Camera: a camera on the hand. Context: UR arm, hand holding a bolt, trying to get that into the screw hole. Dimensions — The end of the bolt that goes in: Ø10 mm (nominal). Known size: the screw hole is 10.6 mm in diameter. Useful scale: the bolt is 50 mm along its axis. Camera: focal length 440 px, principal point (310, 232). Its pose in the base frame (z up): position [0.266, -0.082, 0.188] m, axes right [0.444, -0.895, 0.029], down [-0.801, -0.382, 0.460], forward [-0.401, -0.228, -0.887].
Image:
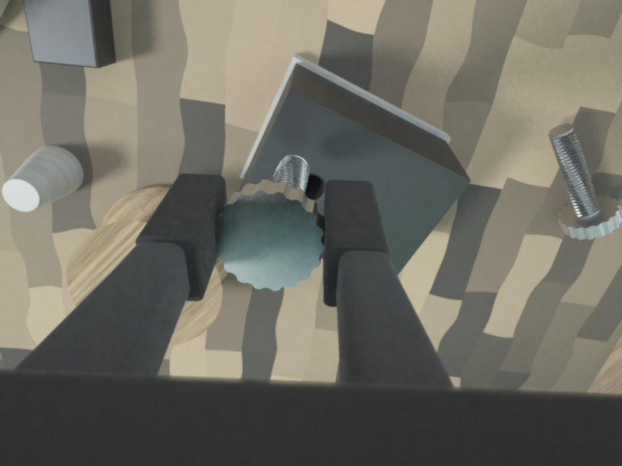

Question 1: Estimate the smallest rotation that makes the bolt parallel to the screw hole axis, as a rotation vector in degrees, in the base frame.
[6, -5, 1]

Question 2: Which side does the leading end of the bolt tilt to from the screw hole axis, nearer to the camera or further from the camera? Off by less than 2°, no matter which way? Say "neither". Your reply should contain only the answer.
Further

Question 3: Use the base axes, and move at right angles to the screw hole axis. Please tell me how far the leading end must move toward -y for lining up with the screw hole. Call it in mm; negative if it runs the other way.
+10.7

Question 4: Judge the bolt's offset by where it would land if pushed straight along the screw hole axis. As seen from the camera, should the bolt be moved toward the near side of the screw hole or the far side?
far

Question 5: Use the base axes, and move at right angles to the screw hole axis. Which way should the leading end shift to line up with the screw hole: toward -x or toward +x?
-x

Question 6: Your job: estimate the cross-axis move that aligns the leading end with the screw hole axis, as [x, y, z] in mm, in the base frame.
[-11.0, -10.7, -1.2]

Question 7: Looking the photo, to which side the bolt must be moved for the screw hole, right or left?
Right

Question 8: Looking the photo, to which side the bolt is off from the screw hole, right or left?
Left
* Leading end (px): (293, 169)
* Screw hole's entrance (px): (309, 189)
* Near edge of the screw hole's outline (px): (311, 176)
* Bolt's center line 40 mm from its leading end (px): (274, 224)
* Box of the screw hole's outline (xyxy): [295, 176, 324, 202]
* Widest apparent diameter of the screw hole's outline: 29 px
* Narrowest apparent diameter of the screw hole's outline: 26 px
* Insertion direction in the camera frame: [0.02, -0.55, 0.84]
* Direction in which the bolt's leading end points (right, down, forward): [0.07, -0.44, 0.89]
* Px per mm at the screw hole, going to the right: 2.8

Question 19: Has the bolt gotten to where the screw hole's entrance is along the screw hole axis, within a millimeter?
No
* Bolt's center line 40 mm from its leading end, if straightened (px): (284, 241)
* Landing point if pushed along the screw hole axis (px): (296, 150)
